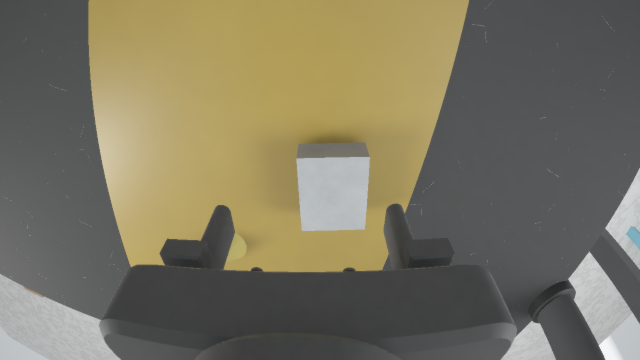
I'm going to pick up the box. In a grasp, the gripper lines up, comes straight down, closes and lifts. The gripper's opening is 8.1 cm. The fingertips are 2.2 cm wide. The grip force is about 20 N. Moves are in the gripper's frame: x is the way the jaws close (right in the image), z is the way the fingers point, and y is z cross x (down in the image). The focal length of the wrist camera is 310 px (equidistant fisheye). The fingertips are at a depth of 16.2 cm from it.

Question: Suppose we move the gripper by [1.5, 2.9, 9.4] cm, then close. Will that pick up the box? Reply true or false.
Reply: true

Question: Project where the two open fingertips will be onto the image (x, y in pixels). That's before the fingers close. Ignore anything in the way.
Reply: [282, 176] and [379, 176]

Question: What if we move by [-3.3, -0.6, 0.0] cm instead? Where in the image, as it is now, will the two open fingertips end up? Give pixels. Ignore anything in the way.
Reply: [175, 209] and [321, 210]

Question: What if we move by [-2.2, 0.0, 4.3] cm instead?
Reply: [217, 179] and [339, 178]
